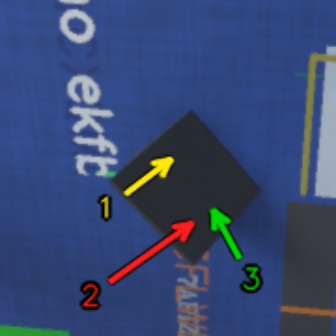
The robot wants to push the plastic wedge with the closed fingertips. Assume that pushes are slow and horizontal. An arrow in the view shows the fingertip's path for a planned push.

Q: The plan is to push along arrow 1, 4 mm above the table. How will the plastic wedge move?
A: It slides, and turns clockwise by about 40° (seen from above).
